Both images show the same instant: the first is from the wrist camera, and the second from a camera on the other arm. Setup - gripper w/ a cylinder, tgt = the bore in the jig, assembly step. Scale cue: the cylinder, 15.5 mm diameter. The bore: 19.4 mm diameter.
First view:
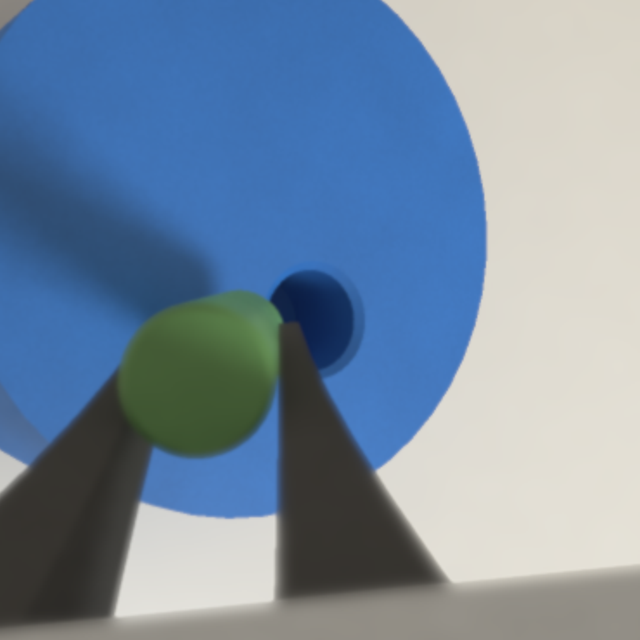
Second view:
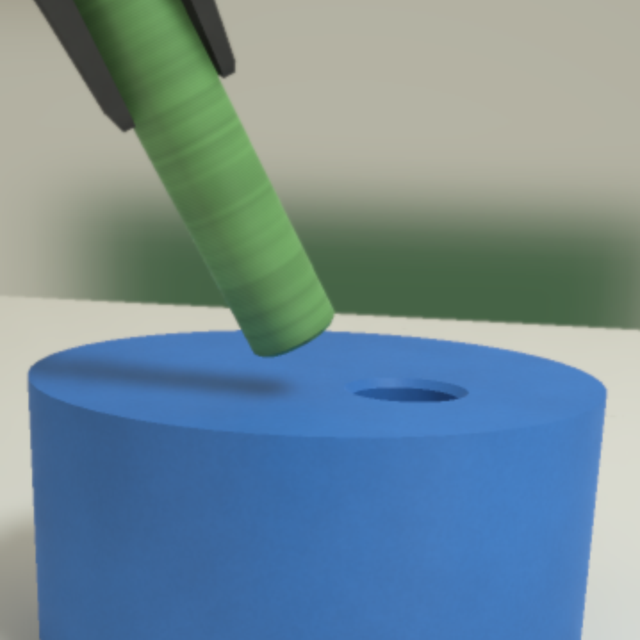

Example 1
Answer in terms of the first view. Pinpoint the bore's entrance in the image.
[315, 319]
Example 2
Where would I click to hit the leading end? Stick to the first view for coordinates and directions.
[239, 334]
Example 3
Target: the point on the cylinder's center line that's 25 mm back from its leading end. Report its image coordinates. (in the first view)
[230, 344]
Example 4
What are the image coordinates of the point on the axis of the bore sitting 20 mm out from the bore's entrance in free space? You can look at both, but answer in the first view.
[372, 316]
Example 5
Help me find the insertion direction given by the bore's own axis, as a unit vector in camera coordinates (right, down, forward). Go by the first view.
[-0.56, 0.08, 0.82]
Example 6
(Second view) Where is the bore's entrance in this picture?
[405, 389]
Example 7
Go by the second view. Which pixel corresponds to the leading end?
[295, 336]
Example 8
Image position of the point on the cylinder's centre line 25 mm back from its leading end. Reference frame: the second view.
[227, 202]
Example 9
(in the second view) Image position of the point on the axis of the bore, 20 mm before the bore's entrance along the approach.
[411, 276]
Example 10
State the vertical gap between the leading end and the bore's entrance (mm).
10
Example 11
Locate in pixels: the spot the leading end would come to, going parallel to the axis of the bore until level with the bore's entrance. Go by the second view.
[294, 393]
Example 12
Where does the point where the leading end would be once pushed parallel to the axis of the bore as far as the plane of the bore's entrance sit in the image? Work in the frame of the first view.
[214, 335]
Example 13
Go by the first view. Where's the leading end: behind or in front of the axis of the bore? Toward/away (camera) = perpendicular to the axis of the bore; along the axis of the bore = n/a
in front
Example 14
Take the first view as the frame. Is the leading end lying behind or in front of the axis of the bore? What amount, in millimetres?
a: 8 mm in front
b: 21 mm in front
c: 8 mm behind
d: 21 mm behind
b
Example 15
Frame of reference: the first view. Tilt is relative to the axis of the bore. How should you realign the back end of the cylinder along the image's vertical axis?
Tilt it up
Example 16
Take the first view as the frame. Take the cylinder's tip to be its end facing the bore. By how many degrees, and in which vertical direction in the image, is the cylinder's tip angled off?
3° up
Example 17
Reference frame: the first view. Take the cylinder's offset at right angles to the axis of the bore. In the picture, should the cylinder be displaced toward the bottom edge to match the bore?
No
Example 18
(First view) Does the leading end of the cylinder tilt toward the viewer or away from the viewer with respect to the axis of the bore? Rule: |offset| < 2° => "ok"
away
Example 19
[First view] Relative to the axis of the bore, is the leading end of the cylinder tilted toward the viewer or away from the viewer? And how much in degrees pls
29° away
